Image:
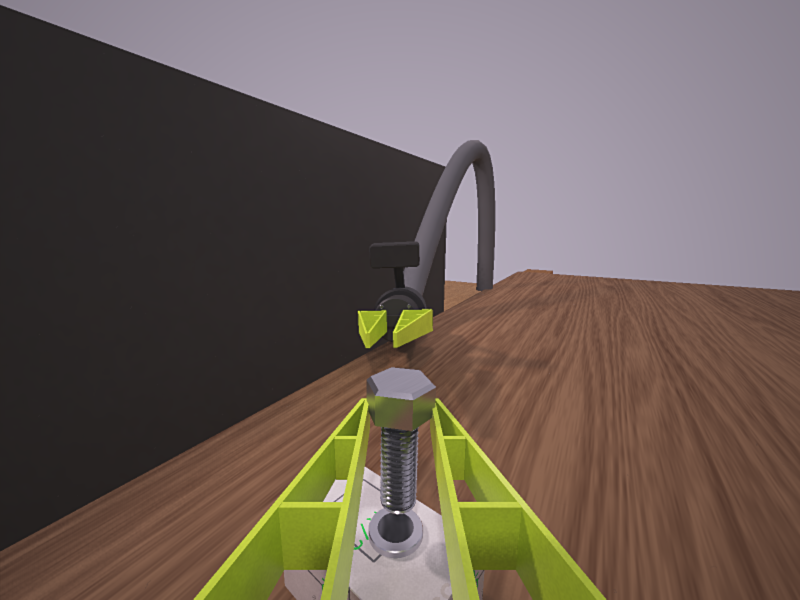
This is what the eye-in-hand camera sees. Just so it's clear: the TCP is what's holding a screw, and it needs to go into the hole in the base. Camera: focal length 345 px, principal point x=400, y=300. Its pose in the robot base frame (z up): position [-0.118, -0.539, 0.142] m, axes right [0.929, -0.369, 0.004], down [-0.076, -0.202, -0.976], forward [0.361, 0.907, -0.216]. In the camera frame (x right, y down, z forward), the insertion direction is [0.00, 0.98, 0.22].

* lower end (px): x=398, y=500
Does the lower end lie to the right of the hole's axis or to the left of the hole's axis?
right
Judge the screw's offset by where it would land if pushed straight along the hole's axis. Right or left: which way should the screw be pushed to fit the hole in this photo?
It should be pushed to the left.
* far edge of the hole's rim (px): x=395, y=511
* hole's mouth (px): x=395, y=526
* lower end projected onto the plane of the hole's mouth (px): x=398, y=530
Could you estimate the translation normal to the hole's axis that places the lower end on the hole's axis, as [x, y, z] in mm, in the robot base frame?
[-0.2, 2.4, 0.0]
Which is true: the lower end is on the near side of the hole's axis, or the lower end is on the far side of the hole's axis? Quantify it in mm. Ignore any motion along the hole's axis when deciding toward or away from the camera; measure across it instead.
near side, 2 mm
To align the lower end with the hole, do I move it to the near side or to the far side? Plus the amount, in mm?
far side, 2 mm
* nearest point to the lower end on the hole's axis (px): x=395, y=496
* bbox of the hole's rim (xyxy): [377, 511, 413, 543]
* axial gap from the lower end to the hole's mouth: 16 mm
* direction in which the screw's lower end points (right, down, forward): [-0.02, 0.98, 0.21]
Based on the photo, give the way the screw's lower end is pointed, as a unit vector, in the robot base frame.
[-0.02, 0.00, -1.00]
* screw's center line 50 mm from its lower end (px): x=400, y=396
